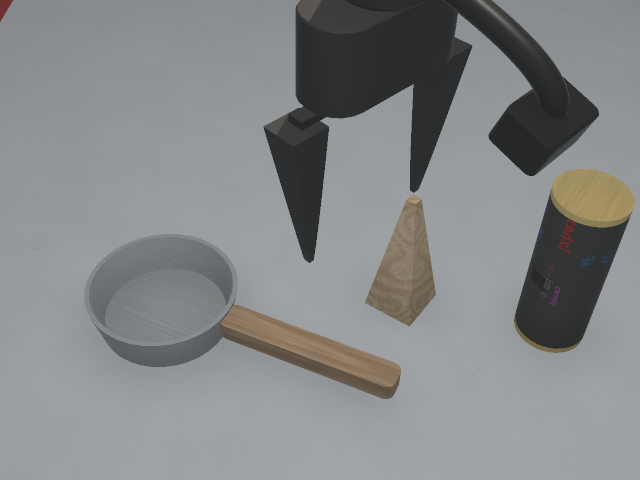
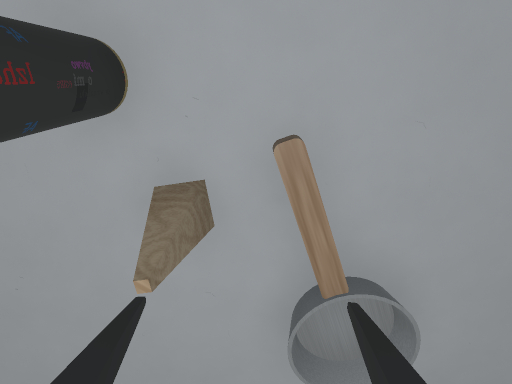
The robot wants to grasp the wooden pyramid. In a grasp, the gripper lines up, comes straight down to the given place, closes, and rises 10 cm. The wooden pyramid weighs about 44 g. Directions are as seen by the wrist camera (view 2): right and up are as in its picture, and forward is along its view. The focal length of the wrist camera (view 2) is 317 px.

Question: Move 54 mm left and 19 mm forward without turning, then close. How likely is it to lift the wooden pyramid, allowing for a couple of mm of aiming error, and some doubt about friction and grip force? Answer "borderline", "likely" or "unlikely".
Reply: unlikely

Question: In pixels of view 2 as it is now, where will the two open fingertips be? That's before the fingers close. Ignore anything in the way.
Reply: [57, 287] and [237, 293]

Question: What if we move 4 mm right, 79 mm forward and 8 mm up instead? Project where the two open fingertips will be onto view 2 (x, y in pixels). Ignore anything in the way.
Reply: [189, 251] and [320, 255]

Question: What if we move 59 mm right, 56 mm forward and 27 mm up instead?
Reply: [267, 228] and [413, 232]

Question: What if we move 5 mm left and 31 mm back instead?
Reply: [104, 327] and [358, 333]

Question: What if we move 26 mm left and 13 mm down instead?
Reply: [89, 327] and [292, 332]
